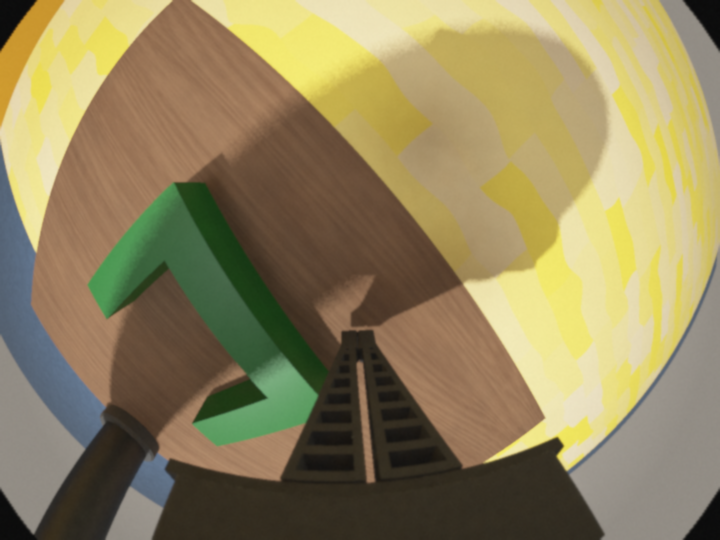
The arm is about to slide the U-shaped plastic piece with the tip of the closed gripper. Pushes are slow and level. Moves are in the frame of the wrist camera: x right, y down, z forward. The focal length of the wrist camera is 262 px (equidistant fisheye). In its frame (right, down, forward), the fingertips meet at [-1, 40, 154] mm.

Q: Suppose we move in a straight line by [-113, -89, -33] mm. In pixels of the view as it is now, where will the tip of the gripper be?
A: [166, 188]

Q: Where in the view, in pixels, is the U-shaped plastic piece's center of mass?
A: [211, 331]

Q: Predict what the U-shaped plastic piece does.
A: It slides, and turns counterclockwise by about 10° (seen from above).
